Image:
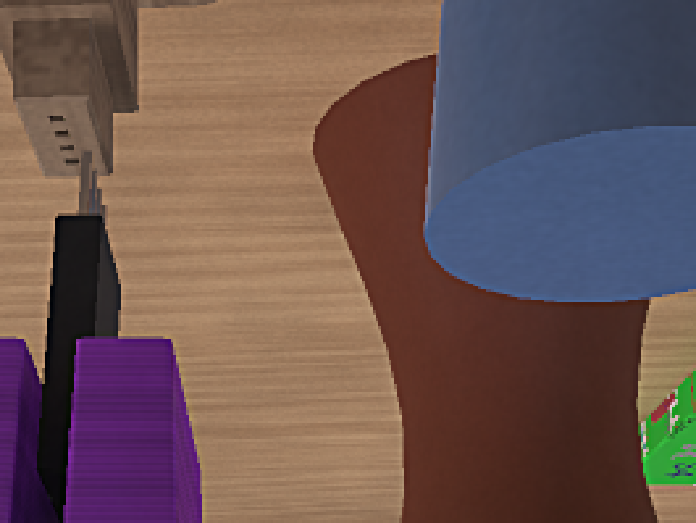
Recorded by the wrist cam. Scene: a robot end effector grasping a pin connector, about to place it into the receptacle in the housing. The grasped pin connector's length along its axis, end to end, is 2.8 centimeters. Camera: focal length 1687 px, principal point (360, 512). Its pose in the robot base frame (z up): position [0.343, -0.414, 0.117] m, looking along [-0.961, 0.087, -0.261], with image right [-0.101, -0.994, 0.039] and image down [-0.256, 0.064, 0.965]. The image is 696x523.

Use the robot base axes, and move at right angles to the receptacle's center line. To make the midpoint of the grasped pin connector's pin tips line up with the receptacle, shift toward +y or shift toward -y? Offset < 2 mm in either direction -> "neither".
+y
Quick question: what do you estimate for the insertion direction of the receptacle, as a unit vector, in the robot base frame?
[0.00, 0.00, -1.00]
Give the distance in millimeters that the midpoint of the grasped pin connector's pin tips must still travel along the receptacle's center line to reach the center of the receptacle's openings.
5.9 mm
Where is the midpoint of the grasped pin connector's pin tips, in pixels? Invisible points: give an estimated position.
(95, 181)
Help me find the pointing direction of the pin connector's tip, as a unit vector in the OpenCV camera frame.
[0.00, -0.93, 0.38]
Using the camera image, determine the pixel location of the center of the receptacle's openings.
(65, 141)
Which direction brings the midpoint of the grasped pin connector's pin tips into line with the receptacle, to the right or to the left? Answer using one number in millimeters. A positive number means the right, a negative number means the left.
-2.4
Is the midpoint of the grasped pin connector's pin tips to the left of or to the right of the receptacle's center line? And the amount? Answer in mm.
Right, 2.4 mm
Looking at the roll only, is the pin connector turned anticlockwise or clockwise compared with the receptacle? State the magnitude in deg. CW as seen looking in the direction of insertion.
0°
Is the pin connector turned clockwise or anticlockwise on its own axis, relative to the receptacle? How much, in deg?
0°
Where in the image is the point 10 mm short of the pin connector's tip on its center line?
(87, 289)
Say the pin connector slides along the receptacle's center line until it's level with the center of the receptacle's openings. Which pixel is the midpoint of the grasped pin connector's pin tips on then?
(95, 116)
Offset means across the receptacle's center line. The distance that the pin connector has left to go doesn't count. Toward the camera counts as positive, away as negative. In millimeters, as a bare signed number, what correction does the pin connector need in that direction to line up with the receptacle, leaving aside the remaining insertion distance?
-4.7
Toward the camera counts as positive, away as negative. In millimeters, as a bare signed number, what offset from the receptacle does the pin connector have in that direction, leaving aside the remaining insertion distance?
4.7
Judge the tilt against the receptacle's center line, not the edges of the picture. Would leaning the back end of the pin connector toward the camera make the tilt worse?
Yes
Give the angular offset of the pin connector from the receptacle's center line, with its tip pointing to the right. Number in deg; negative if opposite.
3
